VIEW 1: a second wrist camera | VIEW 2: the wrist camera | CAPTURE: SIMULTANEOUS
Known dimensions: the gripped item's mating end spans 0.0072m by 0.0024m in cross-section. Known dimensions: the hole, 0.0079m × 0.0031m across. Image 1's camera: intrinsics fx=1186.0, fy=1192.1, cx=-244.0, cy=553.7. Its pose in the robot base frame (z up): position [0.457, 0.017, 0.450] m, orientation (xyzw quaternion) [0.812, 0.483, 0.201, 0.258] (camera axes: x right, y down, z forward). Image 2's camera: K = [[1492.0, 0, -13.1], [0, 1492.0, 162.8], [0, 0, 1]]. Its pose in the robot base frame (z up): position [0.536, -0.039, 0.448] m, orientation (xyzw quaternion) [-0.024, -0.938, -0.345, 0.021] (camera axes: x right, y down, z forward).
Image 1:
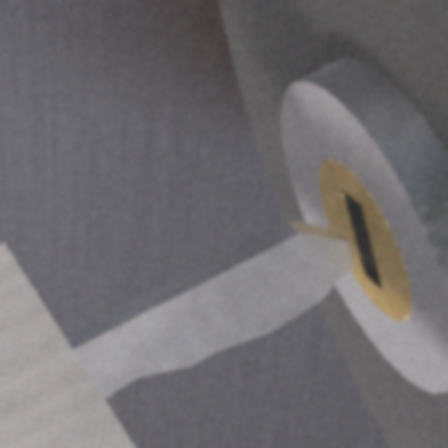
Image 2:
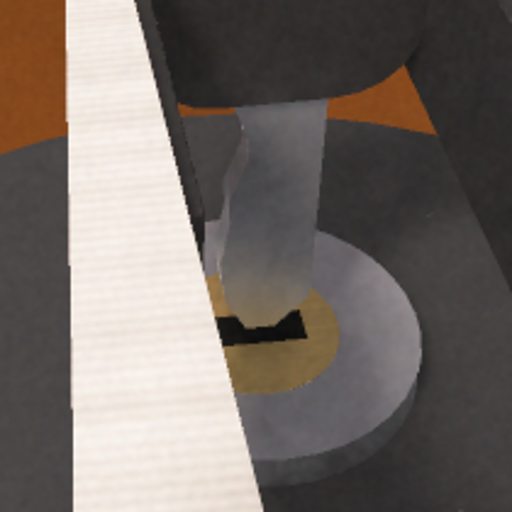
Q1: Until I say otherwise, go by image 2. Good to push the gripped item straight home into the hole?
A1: Yes. It's lined up and straight, so push it straight in.
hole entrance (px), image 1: (363, 240)
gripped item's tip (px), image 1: (343, 246)
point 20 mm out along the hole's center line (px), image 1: (112, 367)
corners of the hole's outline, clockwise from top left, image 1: (342, 188), (362, 205), (384, 291), (364, 274)
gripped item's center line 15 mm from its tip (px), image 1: (154, 341)
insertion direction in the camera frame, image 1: [0.87, -0.43, -0.25]
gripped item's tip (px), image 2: (257, 315)
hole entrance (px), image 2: (252, 329)
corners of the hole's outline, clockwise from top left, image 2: (199, 319), (299, 310), (308, 339), (205, 348)
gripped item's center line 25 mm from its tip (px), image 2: (273, 56)
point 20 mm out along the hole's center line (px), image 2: (263, 131)
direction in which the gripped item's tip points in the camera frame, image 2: [0.07, 0.75, 0.65]
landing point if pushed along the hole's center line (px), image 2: (256, 327)
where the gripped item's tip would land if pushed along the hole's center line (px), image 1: (362, 237)
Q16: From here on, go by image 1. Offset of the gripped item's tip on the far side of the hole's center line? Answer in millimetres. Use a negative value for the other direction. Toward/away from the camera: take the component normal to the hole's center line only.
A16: -0.1
